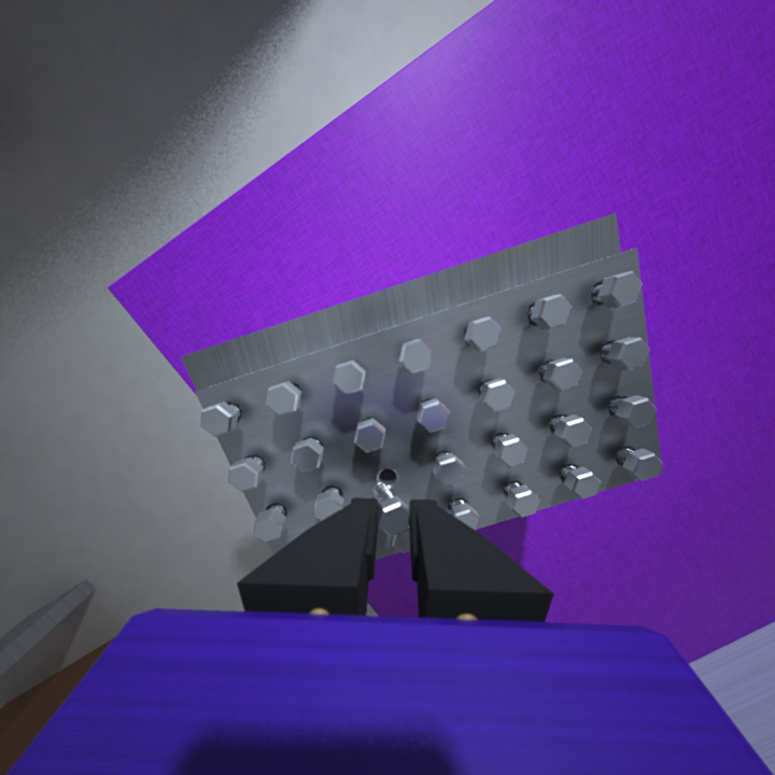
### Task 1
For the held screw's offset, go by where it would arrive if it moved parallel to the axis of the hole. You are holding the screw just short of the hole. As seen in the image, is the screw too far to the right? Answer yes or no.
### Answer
No

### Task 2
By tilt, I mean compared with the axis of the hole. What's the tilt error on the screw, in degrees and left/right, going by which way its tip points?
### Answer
13° left

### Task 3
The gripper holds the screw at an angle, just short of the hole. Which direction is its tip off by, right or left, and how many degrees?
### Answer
Left, 13 degrees

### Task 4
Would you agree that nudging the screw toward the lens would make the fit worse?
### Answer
No

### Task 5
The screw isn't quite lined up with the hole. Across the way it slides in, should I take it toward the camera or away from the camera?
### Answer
toward

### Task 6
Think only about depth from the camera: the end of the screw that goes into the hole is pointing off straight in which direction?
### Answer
Away from the camera

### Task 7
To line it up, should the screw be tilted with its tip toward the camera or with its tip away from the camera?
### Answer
Tilt it 5° with its tip toward the camera.

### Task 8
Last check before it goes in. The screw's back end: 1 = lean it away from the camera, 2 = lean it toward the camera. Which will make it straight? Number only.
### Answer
1
